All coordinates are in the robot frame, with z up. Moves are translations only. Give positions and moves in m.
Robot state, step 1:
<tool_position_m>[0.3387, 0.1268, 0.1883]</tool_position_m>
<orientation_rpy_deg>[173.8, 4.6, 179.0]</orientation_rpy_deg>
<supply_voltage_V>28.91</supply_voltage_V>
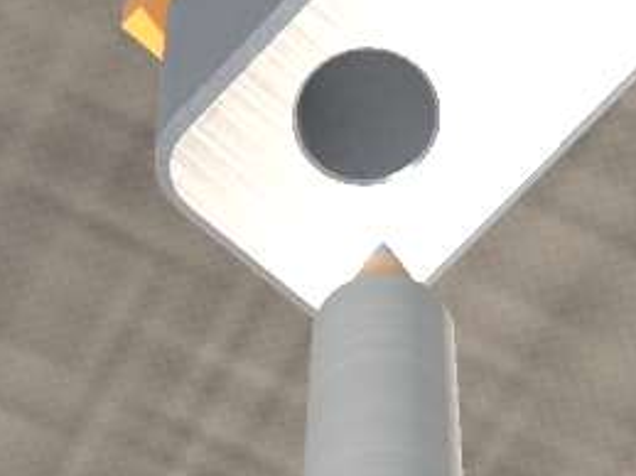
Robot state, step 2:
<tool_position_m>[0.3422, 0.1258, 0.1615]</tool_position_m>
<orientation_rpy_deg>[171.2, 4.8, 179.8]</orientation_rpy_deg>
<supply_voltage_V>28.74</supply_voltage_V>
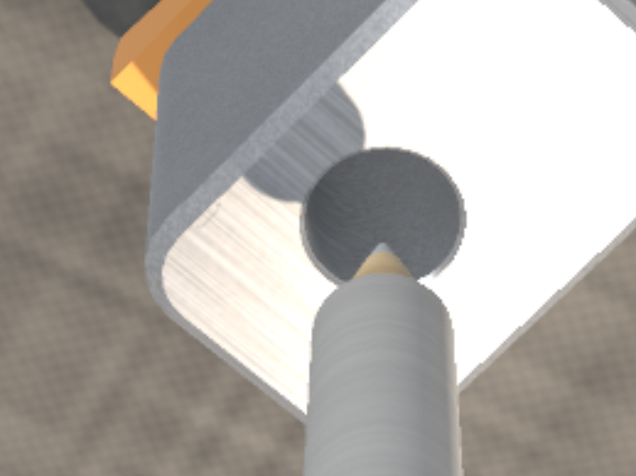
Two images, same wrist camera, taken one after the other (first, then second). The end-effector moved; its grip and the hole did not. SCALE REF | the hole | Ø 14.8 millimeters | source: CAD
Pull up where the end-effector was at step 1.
[0.3387, 0.1268, 0.1883]
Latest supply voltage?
28.74 V
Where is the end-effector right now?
[0.3422, 0.1258, 0.1615]
